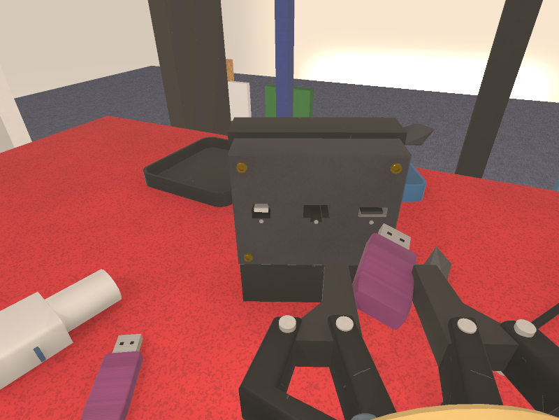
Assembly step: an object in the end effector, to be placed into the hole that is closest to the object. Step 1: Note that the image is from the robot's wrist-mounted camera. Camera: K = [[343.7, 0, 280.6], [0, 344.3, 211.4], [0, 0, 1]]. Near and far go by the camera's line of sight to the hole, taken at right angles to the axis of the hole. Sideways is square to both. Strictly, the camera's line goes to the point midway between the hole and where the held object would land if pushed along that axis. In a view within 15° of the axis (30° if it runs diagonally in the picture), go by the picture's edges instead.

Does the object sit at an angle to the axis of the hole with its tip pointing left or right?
right
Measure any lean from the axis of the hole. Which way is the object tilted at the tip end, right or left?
Right
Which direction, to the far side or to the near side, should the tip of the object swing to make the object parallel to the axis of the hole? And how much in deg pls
near side, 13°
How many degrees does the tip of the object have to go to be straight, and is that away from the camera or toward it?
13°, toward the camera
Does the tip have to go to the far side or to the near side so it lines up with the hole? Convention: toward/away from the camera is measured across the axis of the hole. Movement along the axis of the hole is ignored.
near side
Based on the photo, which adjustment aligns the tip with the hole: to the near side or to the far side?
near side
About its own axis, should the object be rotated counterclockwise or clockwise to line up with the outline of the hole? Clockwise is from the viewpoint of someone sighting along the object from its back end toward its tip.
counterclockwise
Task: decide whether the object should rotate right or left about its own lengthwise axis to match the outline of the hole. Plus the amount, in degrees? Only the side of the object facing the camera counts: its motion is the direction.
left, 19°
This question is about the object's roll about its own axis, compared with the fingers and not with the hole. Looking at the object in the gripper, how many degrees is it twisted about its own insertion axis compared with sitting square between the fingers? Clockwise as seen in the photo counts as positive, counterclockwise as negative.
20°
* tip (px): (394, 233)
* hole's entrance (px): (372, 212)
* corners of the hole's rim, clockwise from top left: (359, 207), (388, 207), (386, 217), (358, 216)
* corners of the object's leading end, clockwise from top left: (383, 222), (411, 237), (405, 245), (378, 230)
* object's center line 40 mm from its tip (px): (380, 297)
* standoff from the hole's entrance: 16.1 mm
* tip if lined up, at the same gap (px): (380, 233)
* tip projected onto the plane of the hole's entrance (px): (385, 212)
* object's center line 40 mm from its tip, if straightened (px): (427, 310)
